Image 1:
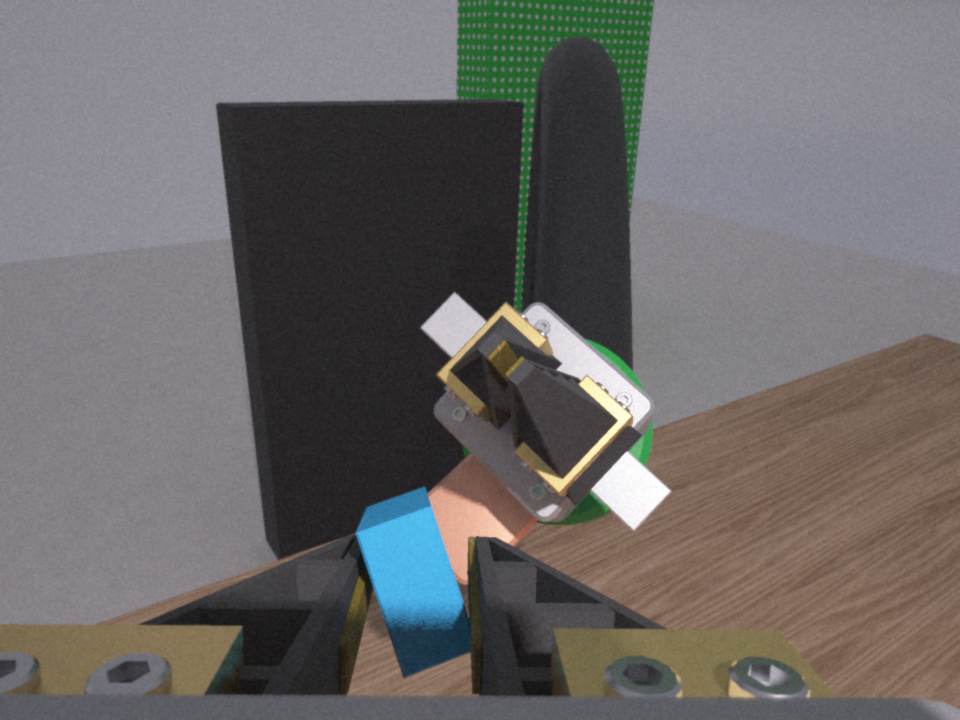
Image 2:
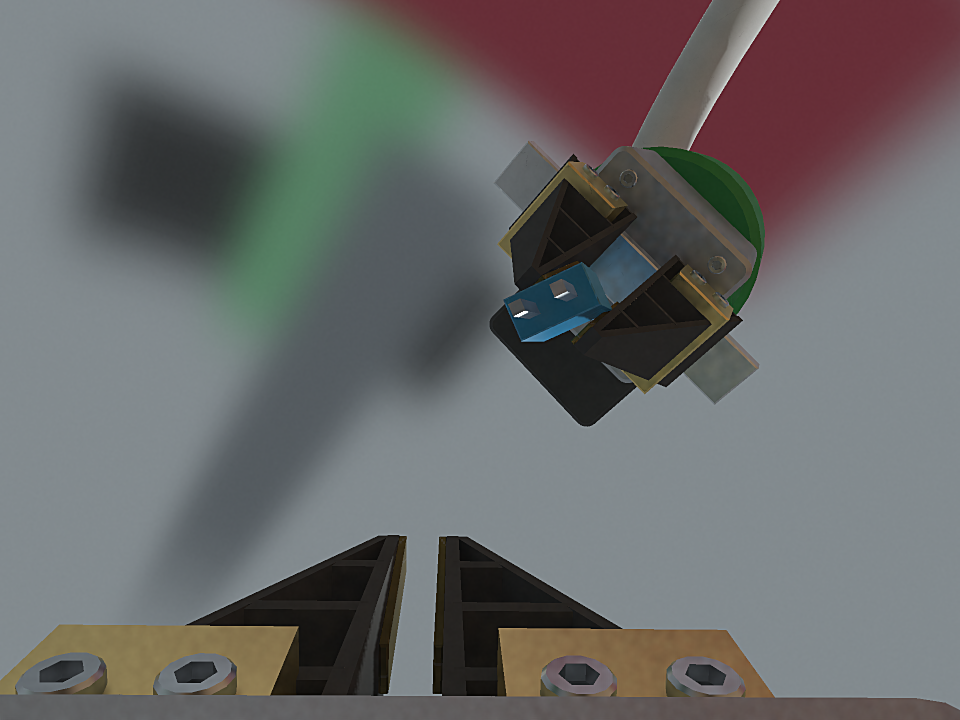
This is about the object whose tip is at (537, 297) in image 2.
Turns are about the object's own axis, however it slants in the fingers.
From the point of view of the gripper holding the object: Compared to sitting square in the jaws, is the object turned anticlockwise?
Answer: Yes
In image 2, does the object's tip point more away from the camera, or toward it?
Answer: Toward
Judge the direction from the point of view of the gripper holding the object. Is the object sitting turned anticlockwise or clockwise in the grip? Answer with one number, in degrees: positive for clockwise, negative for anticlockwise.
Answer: -20
